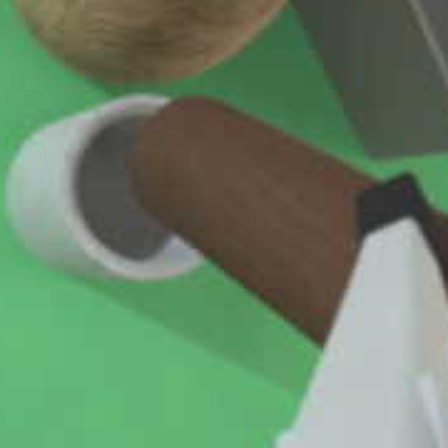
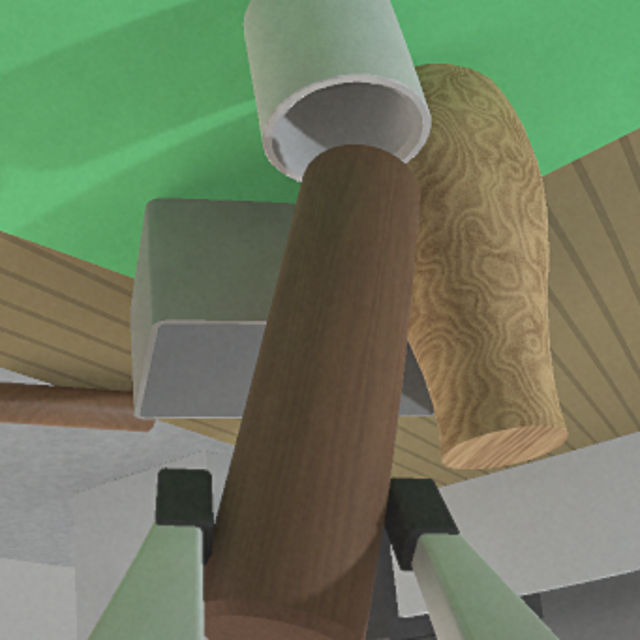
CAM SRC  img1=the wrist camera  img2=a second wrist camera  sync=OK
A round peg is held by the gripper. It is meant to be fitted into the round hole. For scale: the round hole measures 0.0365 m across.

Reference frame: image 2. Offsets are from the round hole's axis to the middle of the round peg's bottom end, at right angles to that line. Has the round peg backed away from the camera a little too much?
Yes
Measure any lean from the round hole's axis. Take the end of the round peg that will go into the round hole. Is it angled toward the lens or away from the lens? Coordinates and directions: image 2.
Away from the lens
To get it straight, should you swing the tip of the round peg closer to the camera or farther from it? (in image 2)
closer
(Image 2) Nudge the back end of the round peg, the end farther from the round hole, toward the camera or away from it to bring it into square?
Away from it
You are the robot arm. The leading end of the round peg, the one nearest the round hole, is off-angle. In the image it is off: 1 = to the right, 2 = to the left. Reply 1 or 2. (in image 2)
1
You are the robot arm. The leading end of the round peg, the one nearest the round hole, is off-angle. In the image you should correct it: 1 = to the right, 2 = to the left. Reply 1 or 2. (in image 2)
2
